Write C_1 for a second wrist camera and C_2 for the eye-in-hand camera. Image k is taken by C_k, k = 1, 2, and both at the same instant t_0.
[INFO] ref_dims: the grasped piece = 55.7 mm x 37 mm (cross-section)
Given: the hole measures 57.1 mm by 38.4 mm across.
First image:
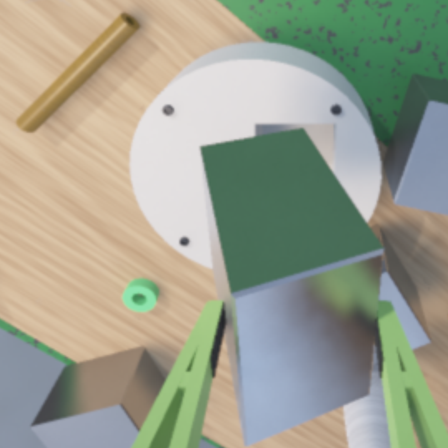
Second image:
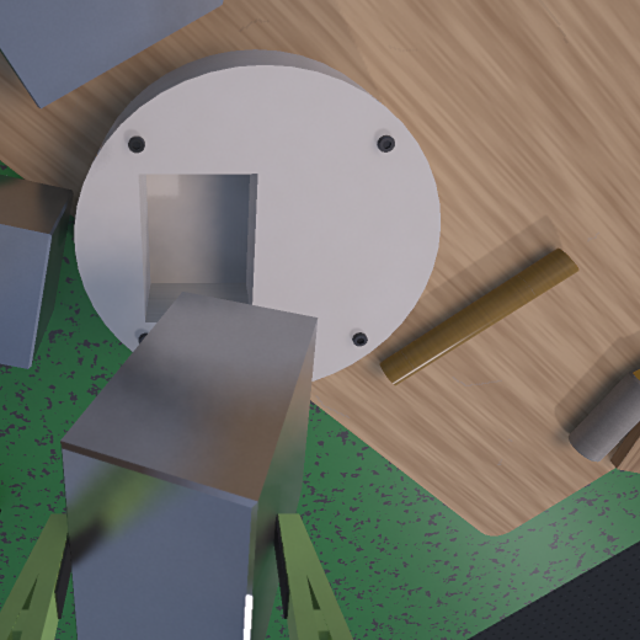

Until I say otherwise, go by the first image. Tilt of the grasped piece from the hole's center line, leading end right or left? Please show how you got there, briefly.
Leading end at (256, 198)
50 mm back along its center line: (297, 313)
If it were straight, that would be at (231, 314)
The difference has a component of 65.7 px right
At about 3.71 px/mm, that's 65.7 / 3.71 = 17.7 mm
Its tail end leans asin(17.7 / 50) = 21° that way, so its leading end points left
Answer: left
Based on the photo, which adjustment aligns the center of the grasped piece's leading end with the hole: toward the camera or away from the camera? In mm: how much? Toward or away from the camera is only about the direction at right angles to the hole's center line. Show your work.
The first image: leading end at (256, 198), hole at (296, 176)
The second image: leading end at (244, 389), hole at (198, 252)
Let g be the gap along the axis, d the offset away from the first image's camera, and s the offset to the right in the first image
s ≈ -15.5 mm
In the first image it looks 9.3 mm out along the axis: 0.55 g + 0.84 d + 0.06 s = 9.3
In the second image it looks 38.7 mm out along the axis: 0.48 g - 0.87 d - 0.13 s = 38.7
Solving: g = 45.0 mm, d = -17.3 mm
Answer: 17.3 mm away
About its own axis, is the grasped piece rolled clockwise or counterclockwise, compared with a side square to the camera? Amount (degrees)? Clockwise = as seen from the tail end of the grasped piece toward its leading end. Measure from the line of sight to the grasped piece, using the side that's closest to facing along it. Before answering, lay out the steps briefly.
Across its leading end, its midline runs from (208, 209) to (300, 188)
Square to the camera, that would run from (210, 218) to (299, 180)
So it's rolled about 13° clockwise
Answer: 13 degrees clockwise
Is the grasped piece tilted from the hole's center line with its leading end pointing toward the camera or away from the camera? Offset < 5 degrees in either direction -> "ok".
ok
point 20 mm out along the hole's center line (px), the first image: (294, 201)
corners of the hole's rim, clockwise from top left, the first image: (254, 123), (335, 123), (334, 224), (259, 224)
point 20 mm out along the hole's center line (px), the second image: (198, 283)
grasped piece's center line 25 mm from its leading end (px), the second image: (216, 451)
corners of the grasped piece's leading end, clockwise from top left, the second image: (186, 293), (315, 318), (299, 482), (185, 449)
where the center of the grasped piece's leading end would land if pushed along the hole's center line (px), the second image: (234, 300)
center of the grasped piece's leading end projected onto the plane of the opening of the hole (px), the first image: (268, 141)
